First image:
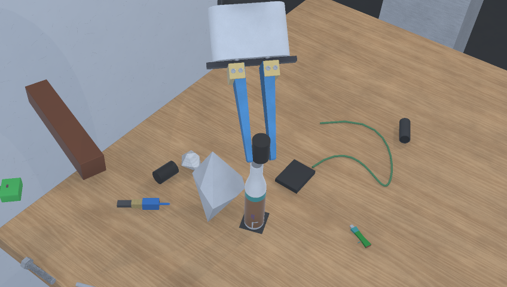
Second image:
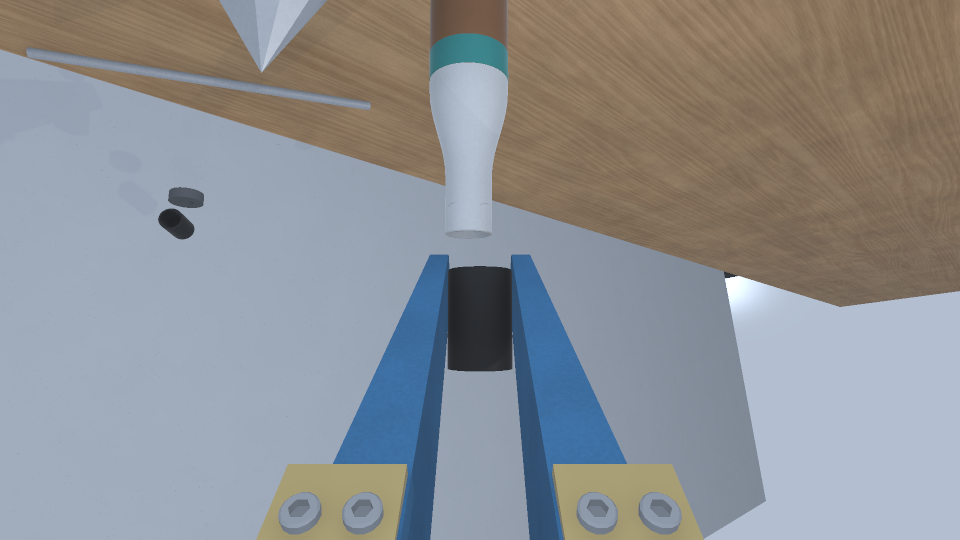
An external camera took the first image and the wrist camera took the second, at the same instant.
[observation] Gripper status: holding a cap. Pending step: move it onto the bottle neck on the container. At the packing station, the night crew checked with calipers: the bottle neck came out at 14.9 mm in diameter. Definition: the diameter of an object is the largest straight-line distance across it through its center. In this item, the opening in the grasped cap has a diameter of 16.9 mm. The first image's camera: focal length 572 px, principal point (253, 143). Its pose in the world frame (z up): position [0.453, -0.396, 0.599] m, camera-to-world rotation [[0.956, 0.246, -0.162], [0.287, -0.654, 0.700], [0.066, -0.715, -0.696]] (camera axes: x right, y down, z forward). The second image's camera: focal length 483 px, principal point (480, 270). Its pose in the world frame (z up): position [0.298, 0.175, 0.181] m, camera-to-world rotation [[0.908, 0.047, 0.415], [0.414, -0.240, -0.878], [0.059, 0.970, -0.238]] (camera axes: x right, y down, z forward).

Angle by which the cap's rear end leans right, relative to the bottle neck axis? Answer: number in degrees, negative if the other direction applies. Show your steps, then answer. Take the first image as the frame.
Leading end at (260, 157)
30 mm back along its center line: (261, 140)
If it were straight, that would be at (261, 140)
The difference has a component of 0.0 px left
At about 0.93 px/mm, that's 0.0 / 0.93 = 0.0 mm
Its rear end leans asin(0.0 / 30) = 0° that way
Final answer: 0

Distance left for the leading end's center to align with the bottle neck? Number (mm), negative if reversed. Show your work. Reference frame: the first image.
Leading end at (260, 157), bottle neck at (256, 163)
Gap along the axis ≈ 11.3 mm
Pushed straight on, it lands at (259, 163)
Its miss has a component of 3.1 px right
Scale that way ≈ 0.89 px/mm
Offset = 3.1 / 0.89 = 3.5 mm
Final answer: 3.5

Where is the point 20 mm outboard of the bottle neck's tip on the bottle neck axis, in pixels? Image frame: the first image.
(257, 153)

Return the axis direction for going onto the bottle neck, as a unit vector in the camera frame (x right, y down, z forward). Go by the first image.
[-0.02, 0.62, 0.79]

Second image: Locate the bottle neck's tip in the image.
(468, 234)

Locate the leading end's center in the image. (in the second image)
(479, 269)

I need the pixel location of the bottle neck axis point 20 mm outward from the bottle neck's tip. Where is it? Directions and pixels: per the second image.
(468, 297)

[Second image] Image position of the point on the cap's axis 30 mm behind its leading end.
(479, 366)

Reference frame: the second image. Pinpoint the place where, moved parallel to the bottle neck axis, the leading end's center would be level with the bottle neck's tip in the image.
(479, 234)
